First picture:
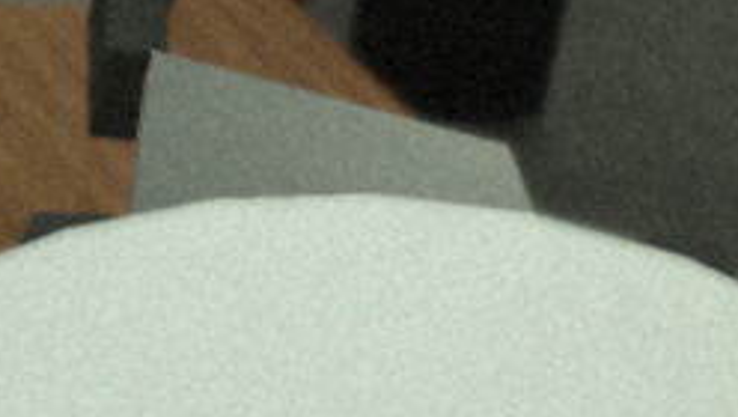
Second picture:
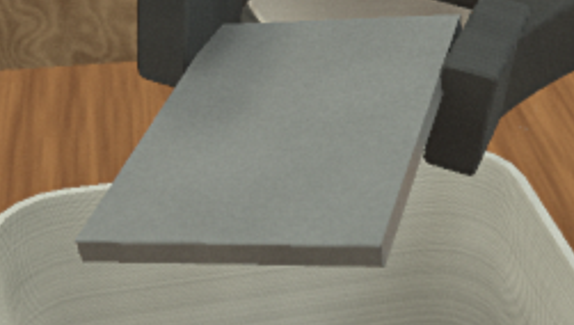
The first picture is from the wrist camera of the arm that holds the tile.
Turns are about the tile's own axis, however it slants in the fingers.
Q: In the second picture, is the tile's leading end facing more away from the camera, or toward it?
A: Toward
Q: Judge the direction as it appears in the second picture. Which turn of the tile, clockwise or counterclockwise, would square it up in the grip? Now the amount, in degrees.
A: Clockwise, 16°
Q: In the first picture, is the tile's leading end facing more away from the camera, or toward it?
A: Away
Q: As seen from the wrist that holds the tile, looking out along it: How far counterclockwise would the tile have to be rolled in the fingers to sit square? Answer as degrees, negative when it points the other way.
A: 16
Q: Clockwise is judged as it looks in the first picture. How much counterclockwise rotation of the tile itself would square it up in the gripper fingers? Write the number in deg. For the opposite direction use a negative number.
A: 16
